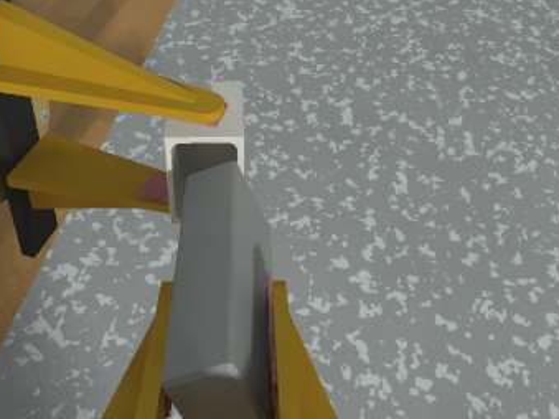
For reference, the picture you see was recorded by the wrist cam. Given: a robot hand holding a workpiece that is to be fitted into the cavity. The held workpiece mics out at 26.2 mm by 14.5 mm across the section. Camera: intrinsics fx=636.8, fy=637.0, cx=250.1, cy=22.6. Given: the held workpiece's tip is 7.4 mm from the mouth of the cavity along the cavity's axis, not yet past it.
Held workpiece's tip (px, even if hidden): (229, 202)

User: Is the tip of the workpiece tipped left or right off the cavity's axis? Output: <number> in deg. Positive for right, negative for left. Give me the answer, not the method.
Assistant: 1
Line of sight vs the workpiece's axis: 40°
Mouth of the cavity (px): (205, 183)
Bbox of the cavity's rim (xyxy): [170, 142, 237, 220]

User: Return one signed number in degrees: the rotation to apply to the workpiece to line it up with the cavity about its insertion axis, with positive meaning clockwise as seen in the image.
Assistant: 22

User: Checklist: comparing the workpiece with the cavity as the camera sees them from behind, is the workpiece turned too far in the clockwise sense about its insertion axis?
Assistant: No
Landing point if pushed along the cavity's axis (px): (229, 182)
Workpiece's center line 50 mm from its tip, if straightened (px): (229, 389)

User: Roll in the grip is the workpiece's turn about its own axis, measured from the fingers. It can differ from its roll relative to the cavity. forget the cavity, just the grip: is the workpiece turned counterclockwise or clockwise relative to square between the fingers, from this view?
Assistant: counterclockwise

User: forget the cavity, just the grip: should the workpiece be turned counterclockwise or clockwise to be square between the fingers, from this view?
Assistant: clockwise
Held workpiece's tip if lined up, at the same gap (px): (204, 203)

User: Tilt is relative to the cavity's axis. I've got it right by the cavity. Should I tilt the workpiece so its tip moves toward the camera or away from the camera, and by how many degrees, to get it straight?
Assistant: Tip toward the camera, 7°

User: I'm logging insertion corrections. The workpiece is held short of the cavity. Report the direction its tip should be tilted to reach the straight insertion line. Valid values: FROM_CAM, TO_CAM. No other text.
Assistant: TO_CAM
